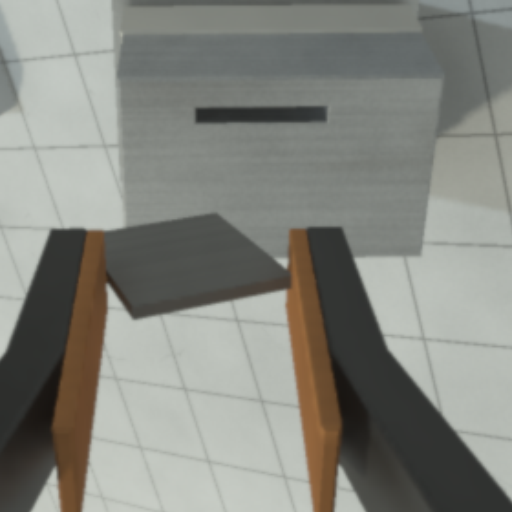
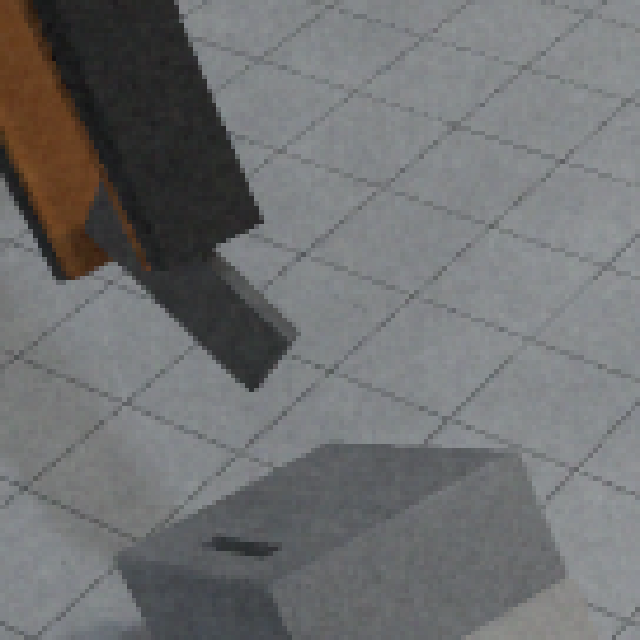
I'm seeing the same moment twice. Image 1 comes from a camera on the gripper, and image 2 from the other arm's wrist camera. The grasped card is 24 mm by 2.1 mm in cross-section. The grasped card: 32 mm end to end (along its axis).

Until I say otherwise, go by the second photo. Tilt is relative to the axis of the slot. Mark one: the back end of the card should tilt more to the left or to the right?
right
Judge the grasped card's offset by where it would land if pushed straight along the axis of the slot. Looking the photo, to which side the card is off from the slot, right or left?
Right
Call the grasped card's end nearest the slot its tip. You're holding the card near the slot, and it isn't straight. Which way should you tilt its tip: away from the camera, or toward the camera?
away
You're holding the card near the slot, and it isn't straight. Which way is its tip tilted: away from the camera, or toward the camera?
toward
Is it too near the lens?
Yes
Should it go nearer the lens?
No
